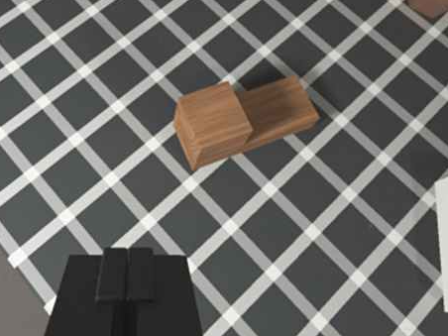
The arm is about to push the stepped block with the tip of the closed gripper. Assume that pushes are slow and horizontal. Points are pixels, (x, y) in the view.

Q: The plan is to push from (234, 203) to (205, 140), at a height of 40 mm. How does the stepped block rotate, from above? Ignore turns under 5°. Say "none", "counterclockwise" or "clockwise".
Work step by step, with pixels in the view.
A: In the view, it goes mostly up.
The center of mass is at (232, 122). Projected to the push's height, it's at (239, 107).
The push's line passes left of the center of mass.
Pushing up, left of the center of mass, turns it clockwise.
Answer: clockwise
